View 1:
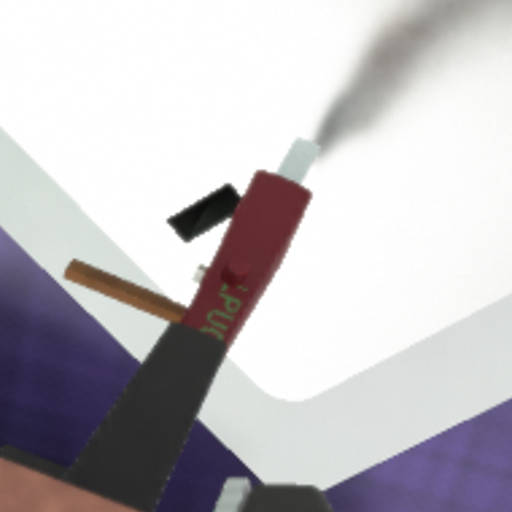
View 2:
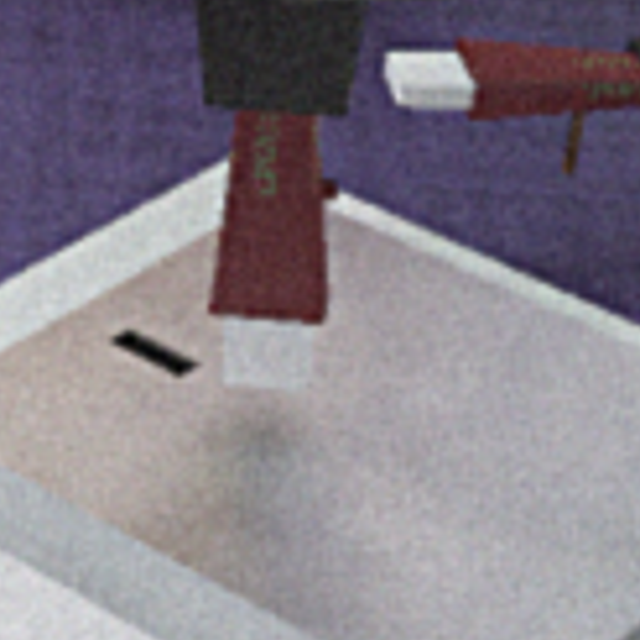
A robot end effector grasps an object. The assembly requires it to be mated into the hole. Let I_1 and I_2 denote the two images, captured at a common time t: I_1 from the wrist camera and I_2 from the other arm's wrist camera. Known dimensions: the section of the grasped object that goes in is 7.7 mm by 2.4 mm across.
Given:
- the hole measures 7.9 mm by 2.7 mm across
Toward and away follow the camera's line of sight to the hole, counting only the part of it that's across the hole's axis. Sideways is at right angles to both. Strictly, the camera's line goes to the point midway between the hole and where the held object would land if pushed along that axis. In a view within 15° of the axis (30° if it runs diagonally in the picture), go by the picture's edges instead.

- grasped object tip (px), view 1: (296, 169)
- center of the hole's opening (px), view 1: (207, 213)
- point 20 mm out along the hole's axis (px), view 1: (125, 349)
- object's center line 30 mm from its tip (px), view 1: (163, 411)
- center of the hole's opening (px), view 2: (154, 352)
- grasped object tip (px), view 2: (266, 380)
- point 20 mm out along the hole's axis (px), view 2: (171, 161)
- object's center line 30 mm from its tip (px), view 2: (278, 72)
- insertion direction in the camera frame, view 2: [-0.07, 0.83, 0.56]
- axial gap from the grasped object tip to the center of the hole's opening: 2.8 mm
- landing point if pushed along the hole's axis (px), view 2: (263, 406)
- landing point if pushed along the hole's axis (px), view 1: (304, 153)
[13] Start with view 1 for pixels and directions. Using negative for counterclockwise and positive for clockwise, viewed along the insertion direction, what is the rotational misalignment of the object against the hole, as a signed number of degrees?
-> -30°
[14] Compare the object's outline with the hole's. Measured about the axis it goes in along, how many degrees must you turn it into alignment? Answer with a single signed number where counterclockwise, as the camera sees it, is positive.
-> -30 degrees
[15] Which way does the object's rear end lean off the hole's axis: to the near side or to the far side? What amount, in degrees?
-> far side, 4°
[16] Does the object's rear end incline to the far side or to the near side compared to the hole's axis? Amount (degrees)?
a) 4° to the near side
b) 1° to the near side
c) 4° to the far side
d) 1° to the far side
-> c
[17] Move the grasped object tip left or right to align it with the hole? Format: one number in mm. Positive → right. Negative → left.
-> -5.2
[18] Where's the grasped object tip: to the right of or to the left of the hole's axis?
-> right
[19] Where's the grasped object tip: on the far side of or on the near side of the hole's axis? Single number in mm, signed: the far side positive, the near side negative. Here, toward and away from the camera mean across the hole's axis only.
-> -11.4
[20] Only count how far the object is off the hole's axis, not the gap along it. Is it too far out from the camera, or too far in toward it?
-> Too far in toward the camera, 11.4 mm.
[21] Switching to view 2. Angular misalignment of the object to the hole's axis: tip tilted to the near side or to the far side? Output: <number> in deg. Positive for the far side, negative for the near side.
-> -1
